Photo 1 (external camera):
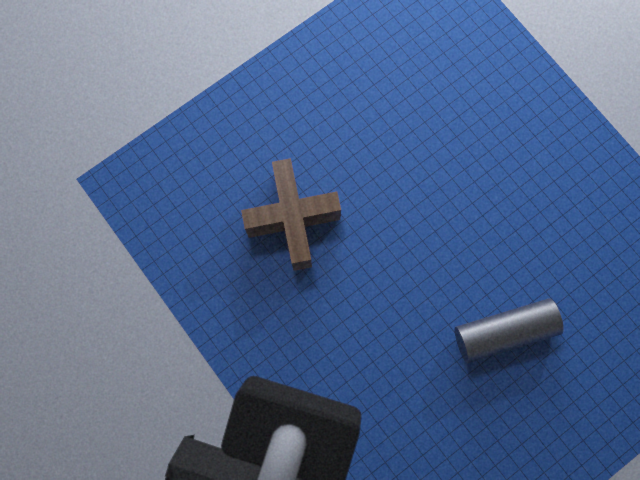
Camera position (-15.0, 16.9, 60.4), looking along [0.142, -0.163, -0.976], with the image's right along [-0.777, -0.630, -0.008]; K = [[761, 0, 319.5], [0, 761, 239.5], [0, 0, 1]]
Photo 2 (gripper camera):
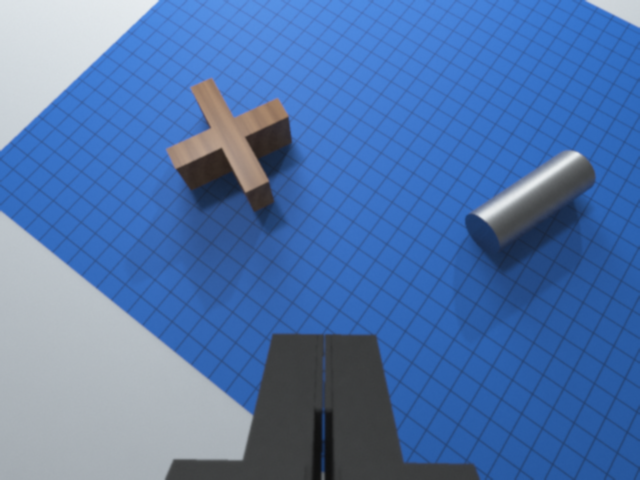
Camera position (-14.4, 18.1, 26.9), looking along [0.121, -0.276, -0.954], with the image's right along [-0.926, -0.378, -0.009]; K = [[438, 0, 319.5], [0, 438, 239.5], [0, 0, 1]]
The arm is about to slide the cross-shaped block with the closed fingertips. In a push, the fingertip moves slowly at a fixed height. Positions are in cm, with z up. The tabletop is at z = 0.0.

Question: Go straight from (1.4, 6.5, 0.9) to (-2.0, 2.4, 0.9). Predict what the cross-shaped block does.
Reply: It slides, and turns clockwise by about 45° (seen from above).
